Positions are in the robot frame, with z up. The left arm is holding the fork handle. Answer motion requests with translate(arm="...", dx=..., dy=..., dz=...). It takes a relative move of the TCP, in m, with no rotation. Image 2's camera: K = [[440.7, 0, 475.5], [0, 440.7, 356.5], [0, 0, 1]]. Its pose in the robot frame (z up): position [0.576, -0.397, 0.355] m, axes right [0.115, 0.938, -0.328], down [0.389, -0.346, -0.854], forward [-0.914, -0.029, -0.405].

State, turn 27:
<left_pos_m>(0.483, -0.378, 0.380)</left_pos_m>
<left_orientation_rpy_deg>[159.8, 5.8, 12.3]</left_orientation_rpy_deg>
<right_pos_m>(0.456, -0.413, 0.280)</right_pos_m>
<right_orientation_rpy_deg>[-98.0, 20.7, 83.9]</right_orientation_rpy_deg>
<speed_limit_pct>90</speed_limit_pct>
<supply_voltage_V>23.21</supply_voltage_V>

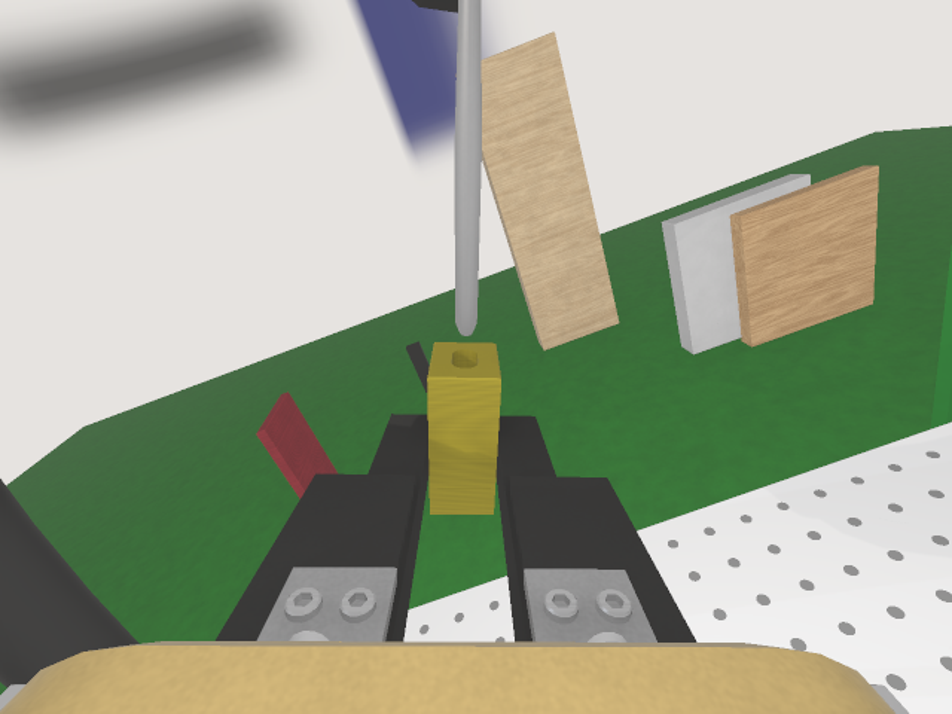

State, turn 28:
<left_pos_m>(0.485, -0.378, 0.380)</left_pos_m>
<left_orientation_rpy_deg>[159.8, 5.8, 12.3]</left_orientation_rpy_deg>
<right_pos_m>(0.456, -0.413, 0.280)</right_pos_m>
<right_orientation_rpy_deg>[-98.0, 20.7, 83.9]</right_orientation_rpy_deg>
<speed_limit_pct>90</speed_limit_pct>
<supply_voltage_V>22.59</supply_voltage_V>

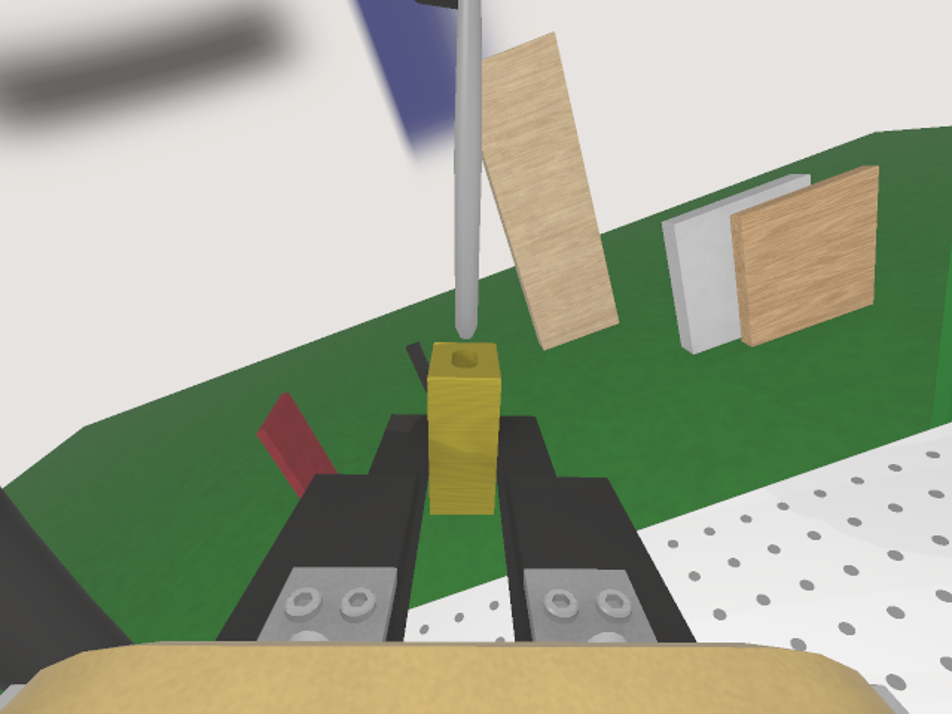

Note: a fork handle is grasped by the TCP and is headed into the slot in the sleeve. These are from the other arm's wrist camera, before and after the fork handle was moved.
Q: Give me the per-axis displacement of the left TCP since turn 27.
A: (0.002, 0.000, 0.000)
